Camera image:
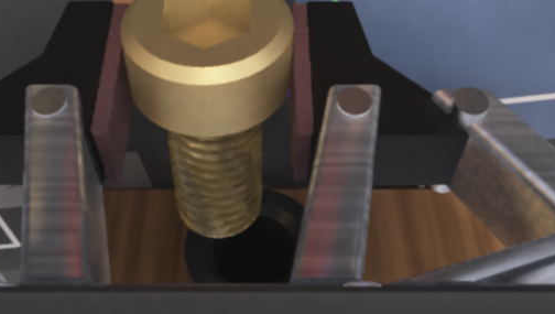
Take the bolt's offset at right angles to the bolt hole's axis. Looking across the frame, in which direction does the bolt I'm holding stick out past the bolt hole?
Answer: To the left.
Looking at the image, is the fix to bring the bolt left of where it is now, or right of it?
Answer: The fix is to bring it right.
